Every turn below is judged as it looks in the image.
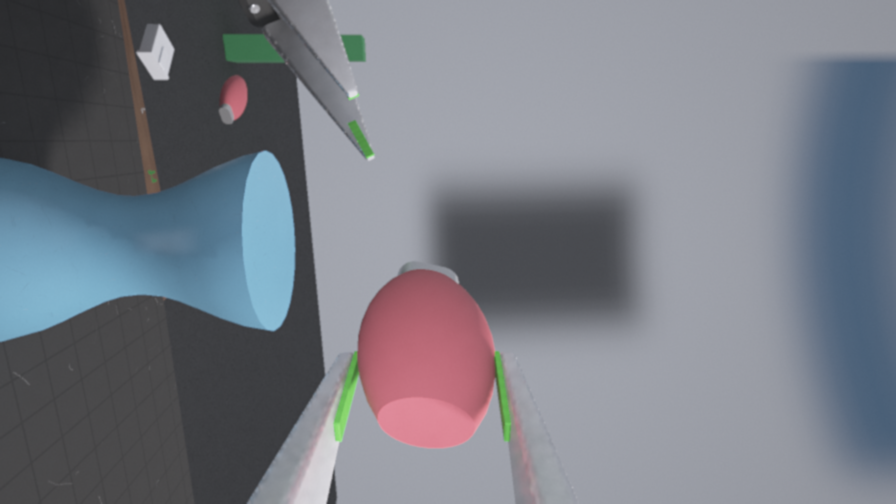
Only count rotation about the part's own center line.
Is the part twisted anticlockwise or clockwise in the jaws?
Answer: clockwise

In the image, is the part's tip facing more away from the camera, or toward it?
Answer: away
